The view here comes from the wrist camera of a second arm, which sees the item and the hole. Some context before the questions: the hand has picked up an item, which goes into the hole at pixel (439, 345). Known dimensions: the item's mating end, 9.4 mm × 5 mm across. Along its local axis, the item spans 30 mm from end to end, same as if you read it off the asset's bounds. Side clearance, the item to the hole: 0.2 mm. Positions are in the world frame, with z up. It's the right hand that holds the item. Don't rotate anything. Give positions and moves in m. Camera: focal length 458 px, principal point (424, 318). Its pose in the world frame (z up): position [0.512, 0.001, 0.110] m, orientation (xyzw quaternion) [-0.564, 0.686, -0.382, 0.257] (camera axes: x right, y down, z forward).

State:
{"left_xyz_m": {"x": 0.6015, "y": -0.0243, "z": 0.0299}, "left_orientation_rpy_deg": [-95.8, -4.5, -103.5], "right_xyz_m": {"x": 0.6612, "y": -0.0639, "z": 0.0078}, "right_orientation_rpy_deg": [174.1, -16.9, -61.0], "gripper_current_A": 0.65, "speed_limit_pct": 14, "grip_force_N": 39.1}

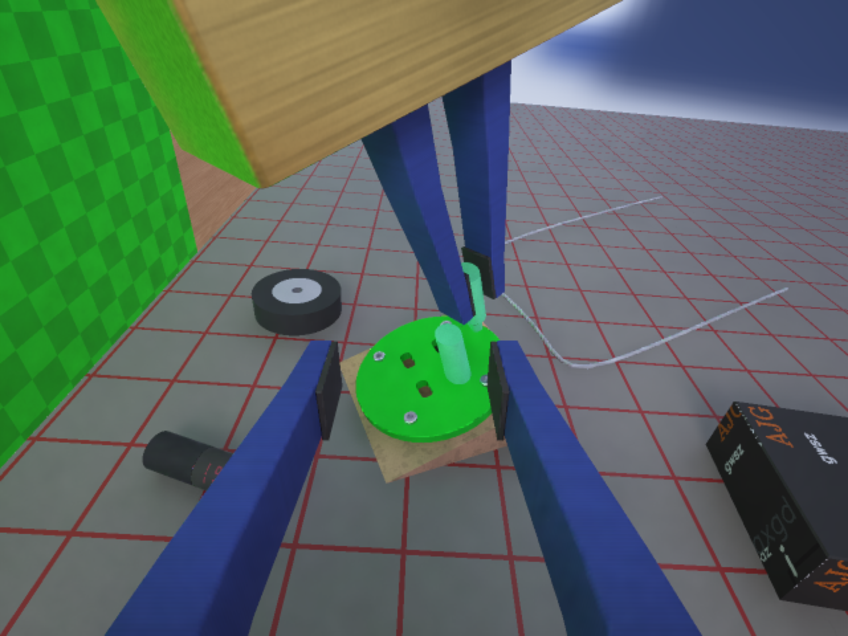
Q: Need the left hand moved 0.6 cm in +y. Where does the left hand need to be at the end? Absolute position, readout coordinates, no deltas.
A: {"x": 0.6015, "y": -0.0183, "z": 0.0299}
